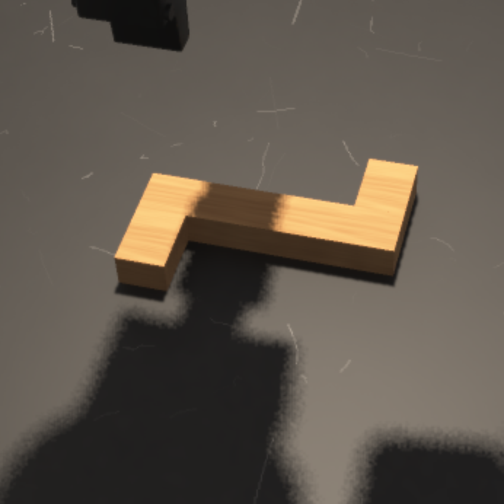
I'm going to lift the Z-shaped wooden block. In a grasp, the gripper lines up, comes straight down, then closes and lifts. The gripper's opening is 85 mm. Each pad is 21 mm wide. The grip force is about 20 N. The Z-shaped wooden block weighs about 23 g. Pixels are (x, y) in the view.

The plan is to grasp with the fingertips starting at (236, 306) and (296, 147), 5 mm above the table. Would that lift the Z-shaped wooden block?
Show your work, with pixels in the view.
Way in: clear.
The fingers overlap it by 9 mm from their tips.
Width at the pads: 18 mm
Once gripped, the pads press on it head-on.
Weight: about 23 g
Center of mass: (270, 223), 2 mm horizontally from the middle of where it's gripped
The pads can hold that.
Answer: Yes.
